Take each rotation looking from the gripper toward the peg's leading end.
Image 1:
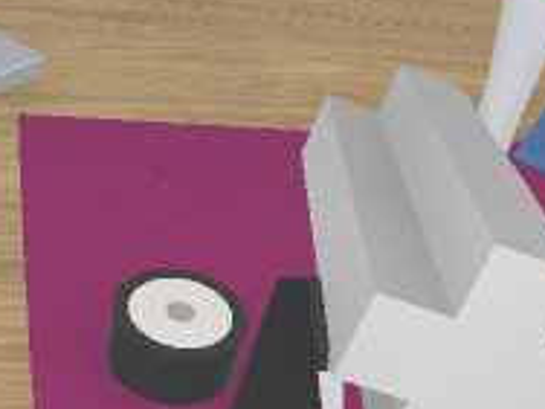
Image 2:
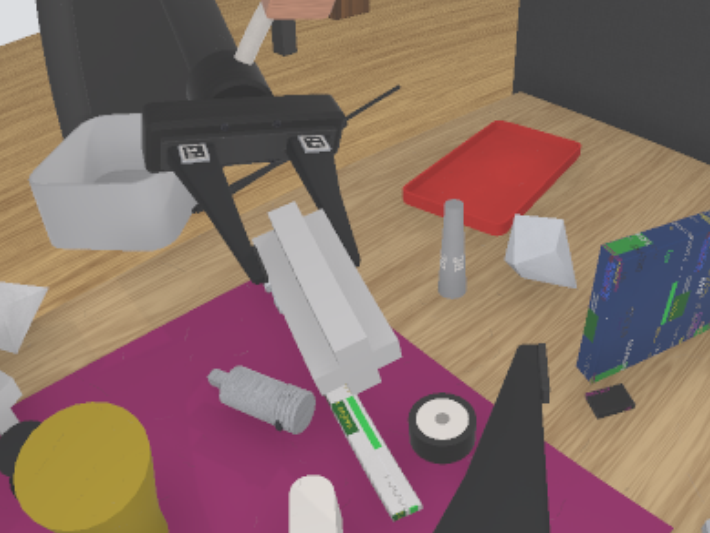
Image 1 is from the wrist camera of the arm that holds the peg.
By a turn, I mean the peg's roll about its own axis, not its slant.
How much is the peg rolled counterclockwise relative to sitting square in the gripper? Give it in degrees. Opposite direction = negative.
-21.3
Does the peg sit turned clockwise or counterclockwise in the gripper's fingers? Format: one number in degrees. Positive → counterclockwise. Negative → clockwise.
-21.3
